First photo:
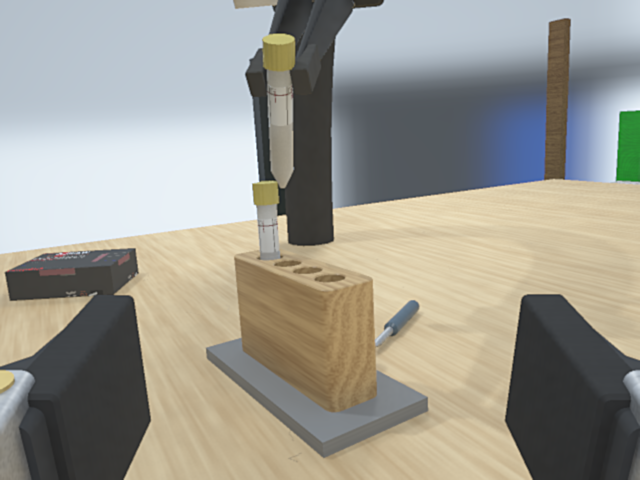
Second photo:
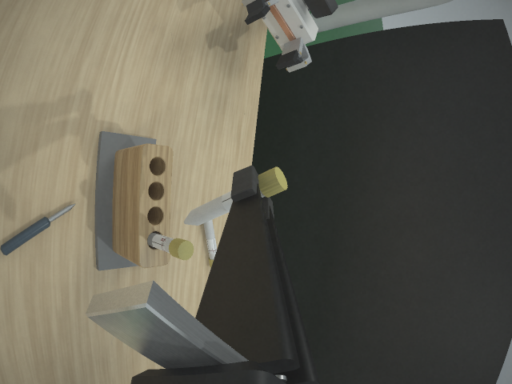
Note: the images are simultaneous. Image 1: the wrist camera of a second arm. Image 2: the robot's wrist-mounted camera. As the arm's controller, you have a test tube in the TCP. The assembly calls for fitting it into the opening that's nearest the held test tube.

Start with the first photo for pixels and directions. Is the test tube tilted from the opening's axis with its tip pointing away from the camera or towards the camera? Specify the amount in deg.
27 degrees away
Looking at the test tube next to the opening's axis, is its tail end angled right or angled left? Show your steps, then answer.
Tip at [282, 186]
50 mm back along its center line: [280, 104]
If it were straight, that would be at [276, 96]
The difference has a component of 3.3 px right
At about 1.87 px/mm, that's 3.3 / 1.87 = 1.8 mm
Its tail end leans asin(1.8 / 50) = 2° that way, so its tip points left
=> right
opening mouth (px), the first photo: [287, 262]
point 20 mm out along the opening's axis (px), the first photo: [285, 229]
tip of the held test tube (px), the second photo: [185, 222]
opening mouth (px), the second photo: [155, 216]
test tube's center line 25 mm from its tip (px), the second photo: [209, 211]
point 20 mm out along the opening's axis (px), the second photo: [167, 218]
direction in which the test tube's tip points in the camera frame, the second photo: [-0.82, 0.37, 0.43]
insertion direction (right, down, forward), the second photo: [-0.77, -0.04, 0.64]
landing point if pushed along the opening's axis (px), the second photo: [155, 216]
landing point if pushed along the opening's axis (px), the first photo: [288, 262]
